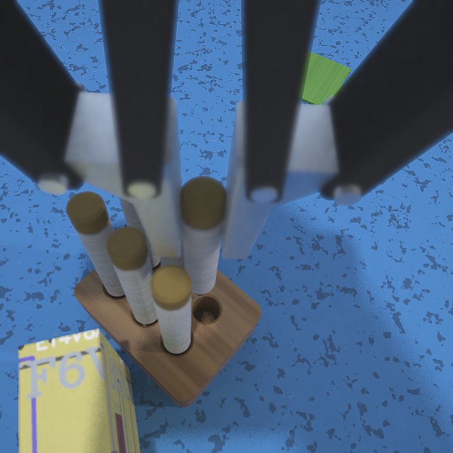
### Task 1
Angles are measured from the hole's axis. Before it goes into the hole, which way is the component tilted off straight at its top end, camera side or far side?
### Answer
Camera side
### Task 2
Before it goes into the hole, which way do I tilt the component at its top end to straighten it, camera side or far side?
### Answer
Far side
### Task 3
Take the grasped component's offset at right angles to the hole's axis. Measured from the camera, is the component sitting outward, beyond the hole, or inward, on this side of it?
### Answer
Outward
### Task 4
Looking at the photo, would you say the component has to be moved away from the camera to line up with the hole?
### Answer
No
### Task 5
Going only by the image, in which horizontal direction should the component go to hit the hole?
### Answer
Rightward
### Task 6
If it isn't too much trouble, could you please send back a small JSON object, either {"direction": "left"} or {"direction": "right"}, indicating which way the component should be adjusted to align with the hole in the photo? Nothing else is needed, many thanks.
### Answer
{"direction": "right"}
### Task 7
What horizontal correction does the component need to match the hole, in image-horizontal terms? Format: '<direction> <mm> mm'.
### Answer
right 3.2 mm
